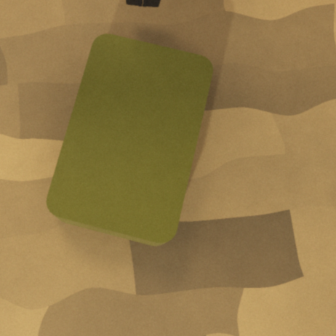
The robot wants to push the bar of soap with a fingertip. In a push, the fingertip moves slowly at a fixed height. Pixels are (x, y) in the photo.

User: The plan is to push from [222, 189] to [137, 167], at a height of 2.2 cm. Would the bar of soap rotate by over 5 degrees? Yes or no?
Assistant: Yes
